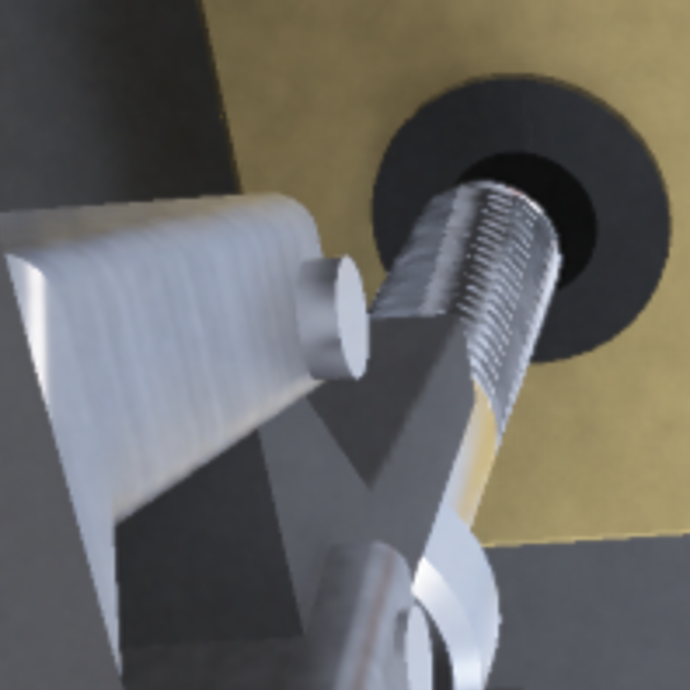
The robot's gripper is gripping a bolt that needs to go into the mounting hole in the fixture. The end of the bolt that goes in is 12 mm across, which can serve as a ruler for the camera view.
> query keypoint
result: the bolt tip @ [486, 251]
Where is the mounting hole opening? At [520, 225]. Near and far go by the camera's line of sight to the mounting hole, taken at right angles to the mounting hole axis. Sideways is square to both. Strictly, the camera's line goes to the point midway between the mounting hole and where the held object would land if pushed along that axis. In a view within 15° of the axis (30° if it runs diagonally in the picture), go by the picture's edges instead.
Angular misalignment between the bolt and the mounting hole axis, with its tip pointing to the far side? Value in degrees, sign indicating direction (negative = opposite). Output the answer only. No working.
2
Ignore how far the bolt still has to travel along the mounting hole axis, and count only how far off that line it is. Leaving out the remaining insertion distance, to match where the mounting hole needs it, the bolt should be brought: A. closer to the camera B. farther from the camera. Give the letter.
B
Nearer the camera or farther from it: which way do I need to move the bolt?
Farther from it.
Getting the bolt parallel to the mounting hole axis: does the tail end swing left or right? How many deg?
Right, 1 degree
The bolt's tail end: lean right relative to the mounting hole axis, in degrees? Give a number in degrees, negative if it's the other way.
-1
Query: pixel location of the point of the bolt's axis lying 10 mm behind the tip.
[466, 295]
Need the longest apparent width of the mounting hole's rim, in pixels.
156 px
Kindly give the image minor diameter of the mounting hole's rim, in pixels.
143 px
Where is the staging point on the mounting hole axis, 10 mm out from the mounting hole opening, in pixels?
[504, 270]
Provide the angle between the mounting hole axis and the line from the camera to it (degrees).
22 degrees
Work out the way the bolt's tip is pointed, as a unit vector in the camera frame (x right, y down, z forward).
[0.02, -0.47, 0.88]
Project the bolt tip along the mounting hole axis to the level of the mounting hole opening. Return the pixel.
[504, 204]
